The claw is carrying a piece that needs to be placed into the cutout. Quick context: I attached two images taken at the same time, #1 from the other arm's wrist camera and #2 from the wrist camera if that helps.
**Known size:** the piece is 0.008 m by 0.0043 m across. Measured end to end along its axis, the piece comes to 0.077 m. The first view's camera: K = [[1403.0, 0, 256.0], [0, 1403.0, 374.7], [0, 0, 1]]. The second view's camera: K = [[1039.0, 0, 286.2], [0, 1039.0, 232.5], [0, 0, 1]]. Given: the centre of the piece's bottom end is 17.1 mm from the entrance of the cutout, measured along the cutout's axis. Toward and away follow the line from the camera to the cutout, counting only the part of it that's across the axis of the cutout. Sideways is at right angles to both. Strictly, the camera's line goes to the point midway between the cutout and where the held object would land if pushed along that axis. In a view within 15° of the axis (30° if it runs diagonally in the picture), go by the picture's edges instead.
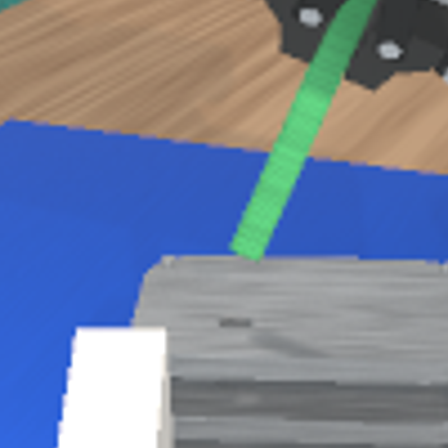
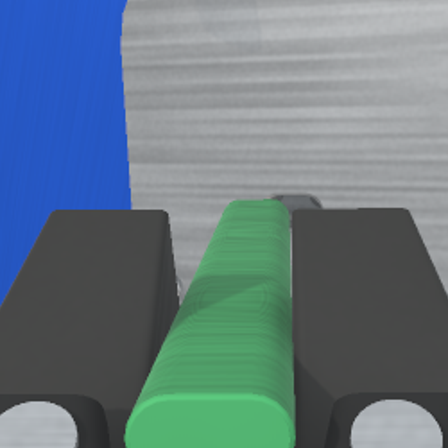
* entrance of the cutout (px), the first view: (235, 322)
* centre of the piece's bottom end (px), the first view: (245, 254)
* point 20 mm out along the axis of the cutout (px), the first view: (235, 247)
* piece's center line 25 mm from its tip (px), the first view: (285, 162)
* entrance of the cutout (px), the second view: (292, 212)
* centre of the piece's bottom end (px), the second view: (256, 217)
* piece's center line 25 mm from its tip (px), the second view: (248, 251)
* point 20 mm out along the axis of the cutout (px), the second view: (231, 240)
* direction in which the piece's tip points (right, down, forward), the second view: [0.00, -0.15, 0.99]
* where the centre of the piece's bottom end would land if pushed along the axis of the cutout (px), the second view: (306, 195)
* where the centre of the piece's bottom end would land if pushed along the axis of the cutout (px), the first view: (244, 317)

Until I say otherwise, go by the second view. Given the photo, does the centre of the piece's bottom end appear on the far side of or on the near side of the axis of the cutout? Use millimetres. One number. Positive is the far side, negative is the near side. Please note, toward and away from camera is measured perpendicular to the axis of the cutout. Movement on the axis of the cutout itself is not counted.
-3

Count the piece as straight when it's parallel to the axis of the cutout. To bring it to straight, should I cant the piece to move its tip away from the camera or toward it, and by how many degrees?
Tip toward the camera, 21°

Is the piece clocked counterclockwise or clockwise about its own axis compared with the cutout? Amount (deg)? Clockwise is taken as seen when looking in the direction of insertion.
2 degrees clockwise
